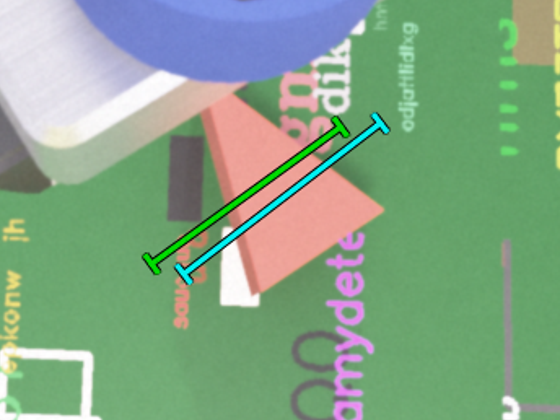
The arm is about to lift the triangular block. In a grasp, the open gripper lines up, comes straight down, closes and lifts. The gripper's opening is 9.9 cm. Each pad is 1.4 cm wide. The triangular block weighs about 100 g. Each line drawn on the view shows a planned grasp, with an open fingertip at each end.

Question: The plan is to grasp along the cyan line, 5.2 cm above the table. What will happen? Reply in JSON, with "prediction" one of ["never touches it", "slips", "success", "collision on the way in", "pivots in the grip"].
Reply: {"prediction": "never touches it"}
